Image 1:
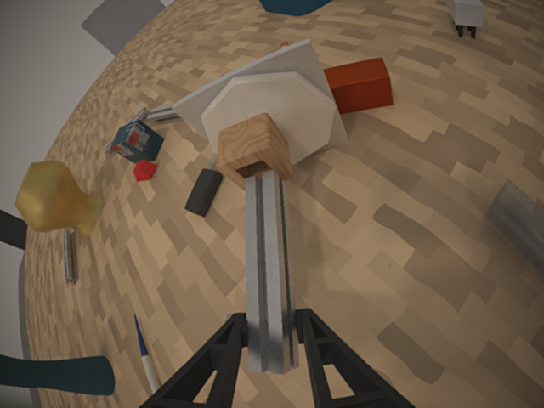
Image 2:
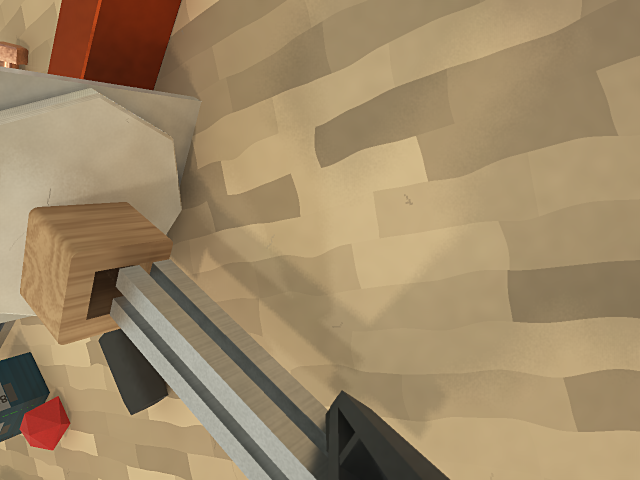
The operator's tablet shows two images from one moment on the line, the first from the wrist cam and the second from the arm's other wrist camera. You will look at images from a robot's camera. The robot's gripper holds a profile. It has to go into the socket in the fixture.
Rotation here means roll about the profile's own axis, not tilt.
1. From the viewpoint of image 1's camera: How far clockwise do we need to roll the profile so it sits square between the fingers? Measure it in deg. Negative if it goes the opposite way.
23.7
